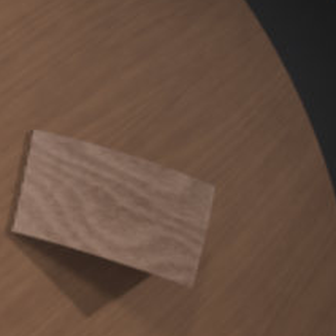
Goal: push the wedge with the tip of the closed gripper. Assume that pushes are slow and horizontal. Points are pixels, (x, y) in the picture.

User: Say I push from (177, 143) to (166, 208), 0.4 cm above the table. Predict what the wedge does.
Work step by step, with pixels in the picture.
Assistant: In the picture, it goes mostly down.
The center of mass is at (131, 213). Projected to the push's height, it's at (123, 212).
The push's line passes right of the center of mass.
Pushing down, right of the center of mass, turns it clockwise.
Answer: It slides, and turns clockwise by about 25° (seen from above).
